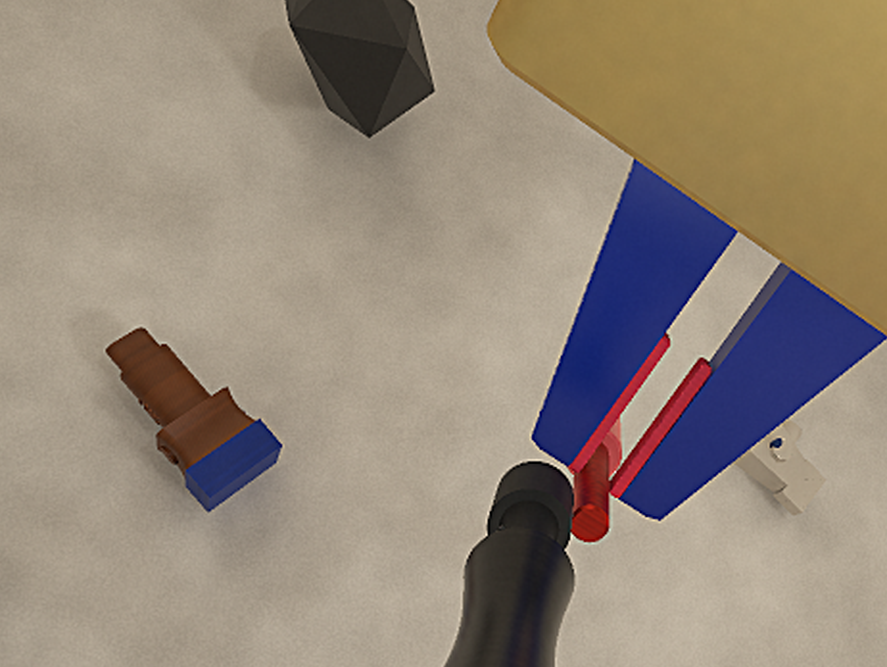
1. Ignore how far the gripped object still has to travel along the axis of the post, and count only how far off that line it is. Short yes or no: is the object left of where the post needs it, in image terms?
Yes
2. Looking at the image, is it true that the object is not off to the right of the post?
Yes
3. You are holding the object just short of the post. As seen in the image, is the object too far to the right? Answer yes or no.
No
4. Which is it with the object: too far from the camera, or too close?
Too close to the camera, 3.9 mm.
